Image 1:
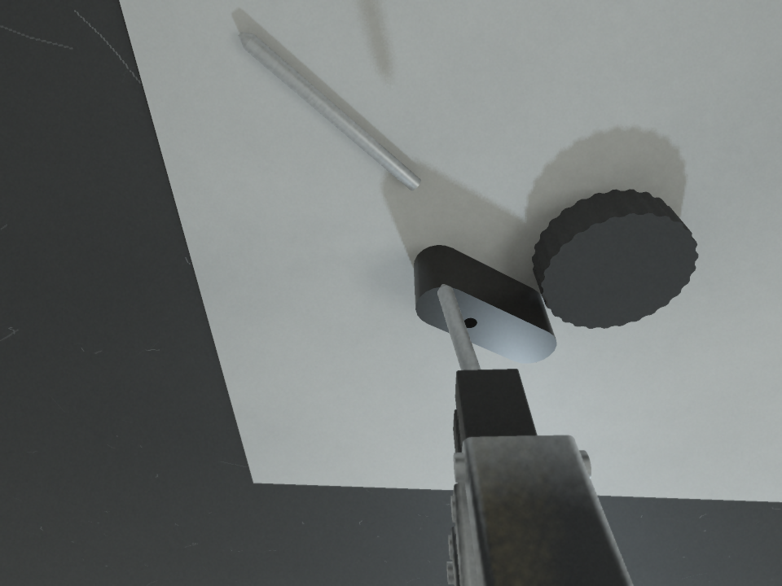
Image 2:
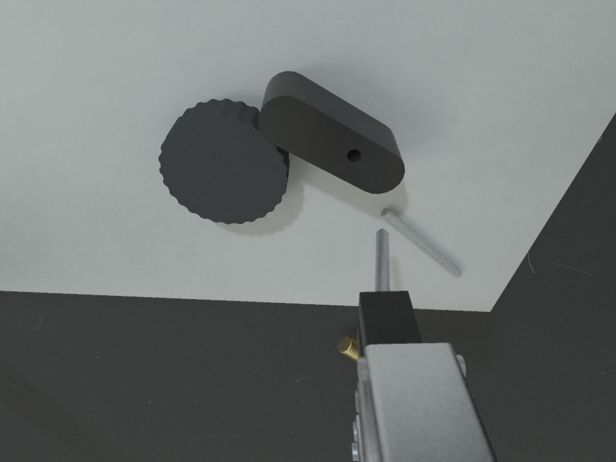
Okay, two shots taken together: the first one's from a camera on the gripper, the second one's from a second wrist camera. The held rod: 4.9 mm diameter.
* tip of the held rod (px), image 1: (443, 285)
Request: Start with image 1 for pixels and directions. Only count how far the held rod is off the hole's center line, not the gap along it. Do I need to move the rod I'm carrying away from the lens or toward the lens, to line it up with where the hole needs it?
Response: I need to move it away from the lens.
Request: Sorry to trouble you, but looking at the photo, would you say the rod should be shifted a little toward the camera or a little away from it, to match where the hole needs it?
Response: away
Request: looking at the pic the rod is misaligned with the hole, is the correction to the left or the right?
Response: to the right
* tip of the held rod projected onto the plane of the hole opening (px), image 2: (378, 212)
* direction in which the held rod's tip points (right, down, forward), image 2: [0.15, -0.63, 0.76]
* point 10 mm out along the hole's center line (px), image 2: (356, 170)
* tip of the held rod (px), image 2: (382, 229)
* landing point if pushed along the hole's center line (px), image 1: (440, 264)
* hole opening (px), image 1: (469, 323)
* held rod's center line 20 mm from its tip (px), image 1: (458, 333)
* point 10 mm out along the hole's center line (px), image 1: (473, 343)
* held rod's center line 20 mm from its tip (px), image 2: (382, 265)
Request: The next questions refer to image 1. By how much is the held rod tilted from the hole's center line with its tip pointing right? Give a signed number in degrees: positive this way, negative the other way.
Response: -8
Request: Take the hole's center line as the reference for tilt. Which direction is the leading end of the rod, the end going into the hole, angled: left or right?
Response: left
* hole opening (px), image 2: (353, 155)
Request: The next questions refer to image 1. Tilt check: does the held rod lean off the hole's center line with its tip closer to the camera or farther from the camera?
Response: closer
